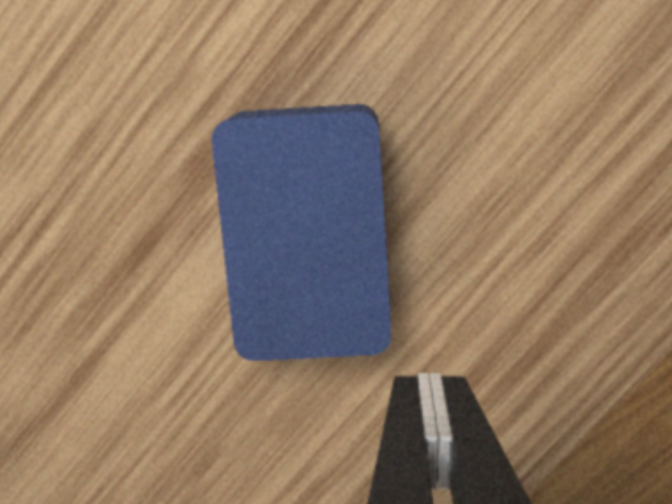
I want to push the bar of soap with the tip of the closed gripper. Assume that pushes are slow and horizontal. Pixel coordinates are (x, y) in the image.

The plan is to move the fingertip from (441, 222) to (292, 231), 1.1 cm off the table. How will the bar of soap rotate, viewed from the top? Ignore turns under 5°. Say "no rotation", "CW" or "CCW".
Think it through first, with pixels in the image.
In the image, it goes mostly left.
The center of mass is at (307, 231).
The push's line passes through the center of mass.
Pushing left, through the center of mass, slides it with almost no turn.
Answer: no rotation
